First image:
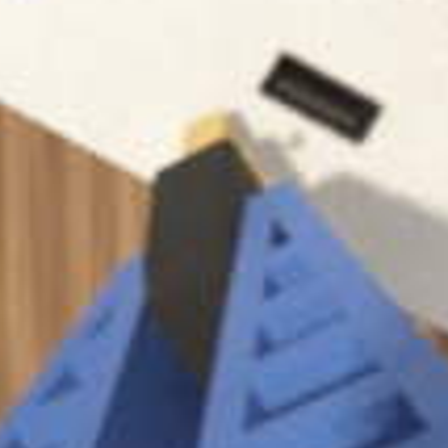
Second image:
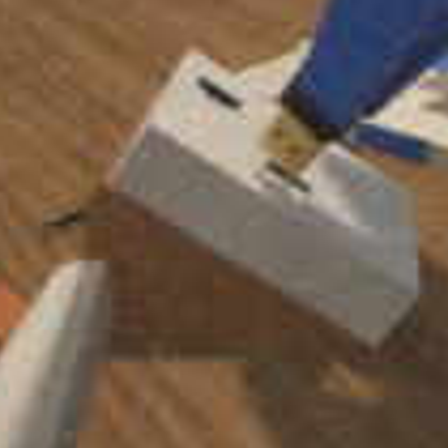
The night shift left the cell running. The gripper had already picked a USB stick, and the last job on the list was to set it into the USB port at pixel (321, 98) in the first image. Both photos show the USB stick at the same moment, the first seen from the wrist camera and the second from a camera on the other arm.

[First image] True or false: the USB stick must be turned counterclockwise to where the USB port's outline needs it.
True

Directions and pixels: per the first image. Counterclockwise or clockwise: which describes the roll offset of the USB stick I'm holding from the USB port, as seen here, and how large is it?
Clockwise, 30°.

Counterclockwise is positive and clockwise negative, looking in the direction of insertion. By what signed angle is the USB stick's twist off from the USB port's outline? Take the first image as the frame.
-30°

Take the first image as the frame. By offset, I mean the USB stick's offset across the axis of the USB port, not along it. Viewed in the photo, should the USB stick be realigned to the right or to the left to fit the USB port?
Right

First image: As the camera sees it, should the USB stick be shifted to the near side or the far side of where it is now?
the near side

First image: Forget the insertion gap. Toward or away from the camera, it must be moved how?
Toward the camera

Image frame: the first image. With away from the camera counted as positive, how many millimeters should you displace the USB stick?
-3 mm

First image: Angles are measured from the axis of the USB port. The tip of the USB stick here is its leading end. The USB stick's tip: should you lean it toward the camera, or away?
away

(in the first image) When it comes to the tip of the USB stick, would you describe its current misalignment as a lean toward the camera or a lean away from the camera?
Toward

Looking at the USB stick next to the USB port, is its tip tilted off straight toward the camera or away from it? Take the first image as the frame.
Its tip is tilted off toward the camera.

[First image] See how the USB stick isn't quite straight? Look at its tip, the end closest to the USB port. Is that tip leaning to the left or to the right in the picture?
Right

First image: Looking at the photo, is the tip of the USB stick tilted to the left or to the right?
To the right.
